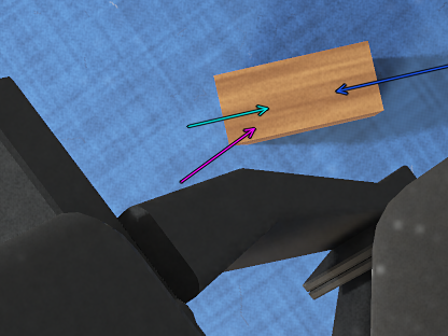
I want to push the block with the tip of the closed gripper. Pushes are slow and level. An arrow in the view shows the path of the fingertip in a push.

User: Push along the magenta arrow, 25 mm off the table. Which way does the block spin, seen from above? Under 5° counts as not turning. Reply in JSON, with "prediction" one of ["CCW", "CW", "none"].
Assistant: {"prediction": "none"}

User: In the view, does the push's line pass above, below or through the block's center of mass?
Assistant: Through it

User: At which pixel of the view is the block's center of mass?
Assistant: (301, 97)

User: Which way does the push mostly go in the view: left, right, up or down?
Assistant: right

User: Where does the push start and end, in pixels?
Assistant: From (181, 181) to (254, 128)
